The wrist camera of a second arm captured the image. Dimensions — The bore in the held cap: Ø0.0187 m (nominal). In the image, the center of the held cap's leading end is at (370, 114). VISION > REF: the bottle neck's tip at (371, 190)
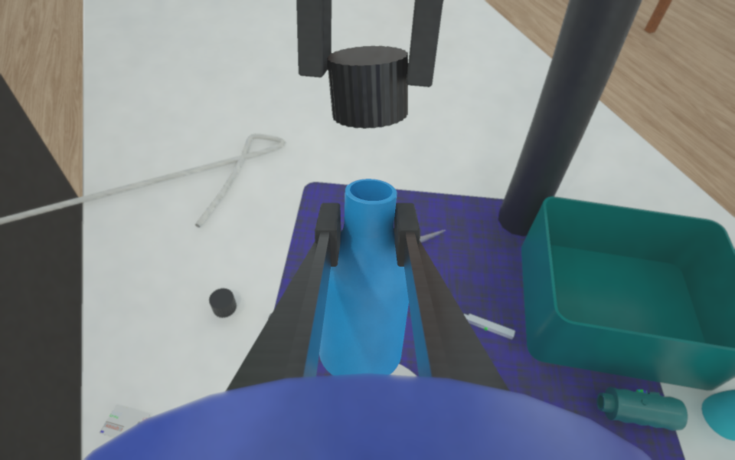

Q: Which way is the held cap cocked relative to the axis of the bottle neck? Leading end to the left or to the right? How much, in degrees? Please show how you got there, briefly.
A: Leading end at (370, 114)
10 mm back along its center line: (368, 81)
If it were straight, that would be at (372, 81)
The difference has a component of 3.5 px to the left
At about 3.36 px/mm, that's 3.5 / 3.36 = 1.0 mm
Its back end leans asin(1.0 / 10) = 6° that way, so its leading end points to the right
Answer: Right, 6 degrees
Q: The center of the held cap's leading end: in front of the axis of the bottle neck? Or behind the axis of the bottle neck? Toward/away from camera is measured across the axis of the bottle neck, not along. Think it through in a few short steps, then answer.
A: Leading end at (370, 114), bottle neck at (371, 190)
Gap along the axis ≈ 27.9 mm
Pushed straight on, it lands at (365, 193)
Its miss has a component of 3.5 px toward the viewer
Scale that way ≈ 1.41 px/mm
Offset = 3.5 / 1.41 = 2.5 mm
Answer: In front
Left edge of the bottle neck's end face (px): (345, 188)
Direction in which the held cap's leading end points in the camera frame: [0.05, 0.83, 0.55]
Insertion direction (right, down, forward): [-0.06, 0.83, 0.55]
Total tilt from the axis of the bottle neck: 6 degrees
